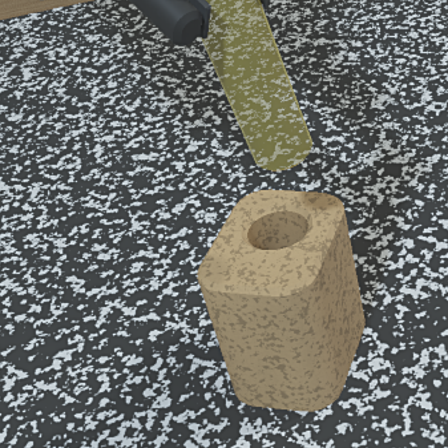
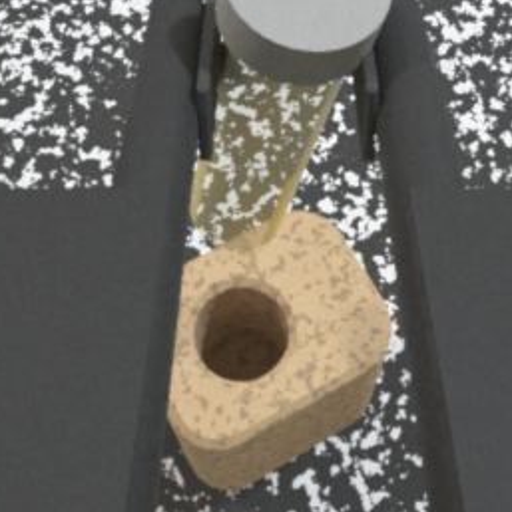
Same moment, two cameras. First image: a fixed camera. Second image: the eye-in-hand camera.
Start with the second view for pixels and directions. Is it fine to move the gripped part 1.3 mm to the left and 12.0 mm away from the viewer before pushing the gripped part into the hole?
No. That move goes the wrong way. Tilt the gripped part's top 9 deg to the left, pivoting on its bottom. Shift the gripped part 1.3 mm to the left and 12.0 mm toward the viewer. Then push it straight in.
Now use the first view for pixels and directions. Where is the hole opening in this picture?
(276, 226)
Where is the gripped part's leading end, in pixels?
(284, 152)
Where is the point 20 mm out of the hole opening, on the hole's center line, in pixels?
(263, 173)
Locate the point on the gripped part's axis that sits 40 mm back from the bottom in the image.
(235, 31)
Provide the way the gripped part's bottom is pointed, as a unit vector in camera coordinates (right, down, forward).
[0.17, 0.71, 0.69]
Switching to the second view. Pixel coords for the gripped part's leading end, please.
(236, 207)
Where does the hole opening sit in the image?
(241, 331)
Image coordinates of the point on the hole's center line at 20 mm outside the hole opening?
(237, 298)
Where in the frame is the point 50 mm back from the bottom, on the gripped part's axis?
(282, 61)
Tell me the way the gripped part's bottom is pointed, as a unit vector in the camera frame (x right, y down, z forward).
[-0.15, 0.51, 0.85]
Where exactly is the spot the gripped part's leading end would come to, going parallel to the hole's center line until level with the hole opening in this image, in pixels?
(242, 270)
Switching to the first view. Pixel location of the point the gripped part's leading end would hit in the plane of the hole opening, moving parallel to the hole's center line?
(304, 241)
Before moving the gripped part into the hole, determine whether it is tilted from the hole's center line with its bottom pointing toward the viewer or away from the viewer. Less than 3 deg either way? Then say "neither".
away
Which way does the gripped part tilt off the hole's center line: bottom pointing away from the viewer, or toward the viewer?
away
